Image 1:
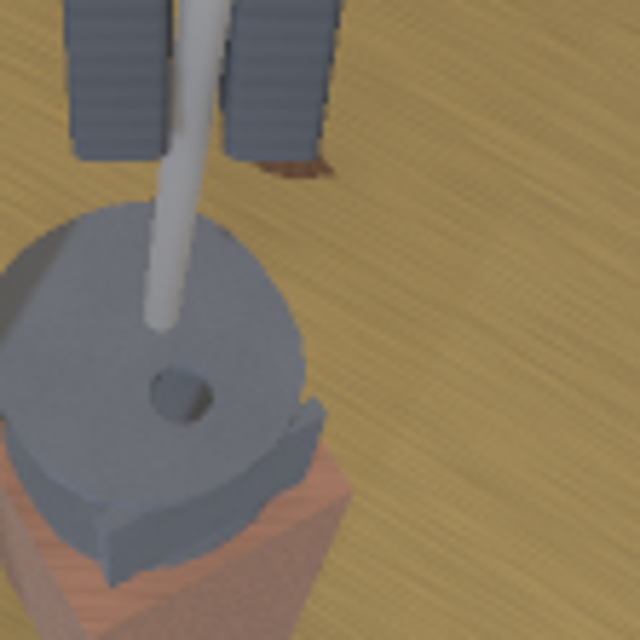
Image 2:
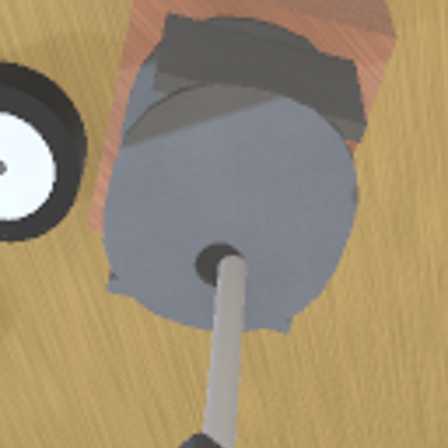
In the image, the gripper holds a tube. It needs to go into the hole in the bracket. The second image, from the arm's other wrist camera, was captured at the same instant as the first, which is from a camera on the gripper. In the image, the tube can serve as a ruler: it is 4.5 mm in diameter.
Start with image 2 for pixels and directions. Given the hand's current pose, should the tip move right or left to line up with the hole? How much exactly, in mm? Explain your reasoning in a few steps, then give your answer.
Tip at [232, 267], hole at [219, 265]
Gap along the axis ≈ 11.9 mm
Pushed straight in, it lands at [233, 231]
Its miss has a component of 12.8 px right
Scale that way ≈ 5.8 px/mm
Offset = 12.8 / 5.8 = 2.2 mm
So: left, 2.2 mm
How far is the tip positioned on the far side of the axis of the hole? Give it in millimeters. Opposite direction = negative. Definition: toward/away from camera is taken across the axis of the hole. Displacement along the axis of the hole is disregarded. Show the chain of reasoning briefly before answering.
Image 2: tip at [232, 267], hole at [219, 265]
Image 1: tip at [160, 315], hole at [181, 394]
Let g be the gap along the axis, d the offset away from image 2's camera, and s the offset to the right in image 2
s ≈ 2.2 mm
In image 2 it looks 0.3 mm out along the axis: 0.5 g + 0.87 d - 0.01 s = 0.3
In image 1 it looks 10.1 mm out along the axis: 0.38 g - 0.62 d + 0.68 s = 10.1
Solving: g = 12.0 mm, d = -6.5 mm
So: -6.5
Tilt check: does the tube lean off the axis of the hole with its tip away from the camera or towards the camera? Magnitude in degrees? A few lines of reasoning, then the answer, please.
If it were straight, the tube would be seen about 30° from end-on
It's seen about 35° from end-on
Its back end leans 35 - 30 = 5° away from the camera, so its tip points towards the camera
So: towards, 5°
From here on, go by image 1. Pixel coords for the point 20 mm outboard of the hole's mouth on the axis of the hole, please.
[185, 332]
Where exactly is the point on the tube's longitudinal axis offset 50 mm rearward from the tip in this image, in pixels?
[186, 133]
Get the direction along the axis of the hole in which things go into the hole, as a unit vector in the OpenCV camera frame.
[0.00, 0.33, 0.95]
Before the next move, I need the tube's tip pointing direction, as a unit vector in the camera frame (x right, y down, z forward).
[-0.04, 0.25, 0.97]
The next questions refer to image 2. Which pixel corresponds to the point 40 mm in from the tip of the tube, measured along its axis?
[219, 438]
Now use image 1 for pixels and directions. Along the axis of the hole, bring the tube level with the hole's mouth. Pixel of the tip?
[159, 352]
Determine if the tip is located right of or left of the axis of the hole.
left
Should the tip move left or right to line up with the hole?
right
